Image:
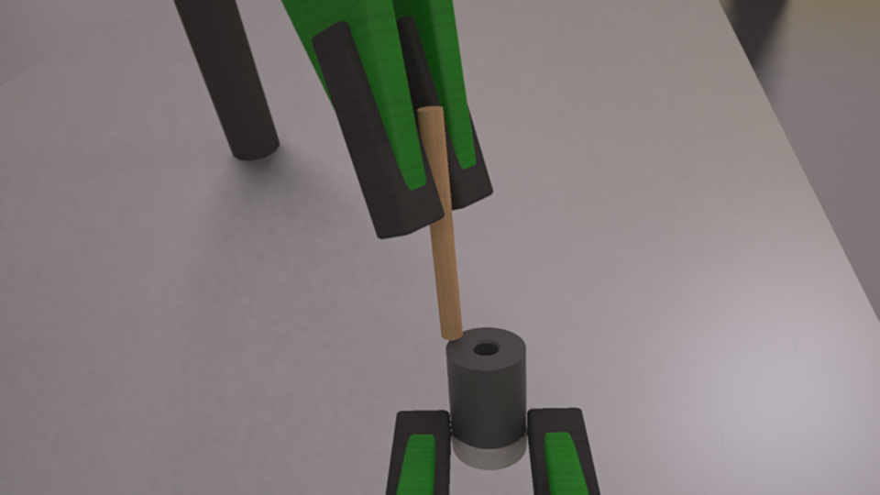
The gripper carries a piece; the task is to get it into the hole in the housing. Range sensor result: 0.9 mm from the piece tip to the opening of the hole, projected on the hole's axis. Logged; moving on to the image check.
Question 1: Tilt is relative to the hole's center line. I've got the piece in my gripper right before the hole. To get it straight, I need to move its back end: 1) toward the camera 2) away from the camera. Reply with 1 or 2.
2

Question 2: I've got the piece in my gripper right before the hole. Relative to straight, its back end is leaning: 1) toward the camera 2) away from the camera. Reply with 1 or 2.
1

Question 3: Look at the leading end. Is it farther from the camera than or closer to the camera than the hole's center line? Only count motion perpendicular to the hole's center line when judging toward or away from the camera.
Farther

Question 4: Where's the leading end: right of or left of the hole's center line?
Left

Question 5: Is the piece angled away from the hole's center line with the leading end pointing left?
No

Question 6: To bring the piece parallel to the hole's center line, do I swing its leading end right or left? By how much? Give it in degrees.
2° left
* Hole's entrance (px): [485, 347]
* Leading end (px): [452, 334]
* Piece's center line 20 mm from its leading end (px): [443, 244]
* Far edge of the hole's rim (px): [485, 341]
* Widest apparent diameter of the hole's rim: 25 px
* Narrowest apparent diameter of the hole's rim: 13 px
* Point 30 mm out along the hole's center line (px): [480, 202]
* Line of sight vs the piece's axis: 58°
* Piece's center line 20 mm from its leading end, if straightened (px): [446, 242]
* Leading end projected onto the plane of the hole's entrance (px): [452, 338]
